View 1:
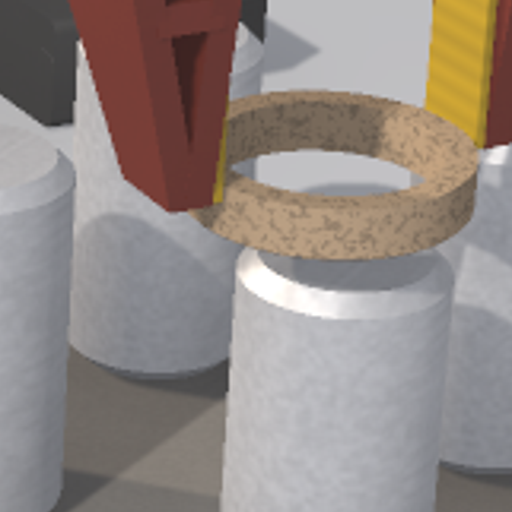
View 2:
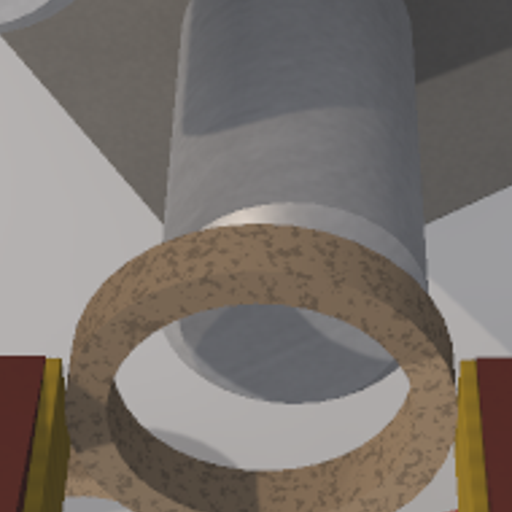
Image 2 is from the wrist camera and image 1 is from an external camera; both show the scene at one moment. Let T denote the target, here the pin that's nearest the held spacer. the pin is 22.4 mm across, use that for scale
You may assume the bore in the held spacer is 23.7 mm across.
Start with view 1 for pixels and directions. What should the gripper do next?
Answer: Move the held spacer 2.5 mm right. Then guide it straight on.
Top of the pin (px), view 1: (347, 252)
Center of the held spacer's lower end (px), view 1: (326, 197)
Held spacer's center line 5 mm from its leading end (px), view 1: (329, 152)
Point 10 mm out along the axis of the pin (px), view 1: (353, 163)
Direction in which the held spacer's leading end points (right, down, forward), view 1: [-0.09, 0.95, 0.29]
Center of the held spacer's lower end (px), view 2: (263, 367)
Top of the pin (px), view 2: (293, 324)
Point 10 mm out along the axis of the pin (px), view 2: (291, 412)
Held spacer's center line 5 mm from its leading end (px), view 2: (261, 412)
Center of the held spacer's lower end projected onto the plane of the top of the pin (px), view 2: (264, 314)
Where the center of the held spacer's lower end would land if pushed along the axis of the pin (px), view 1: (322, 252)
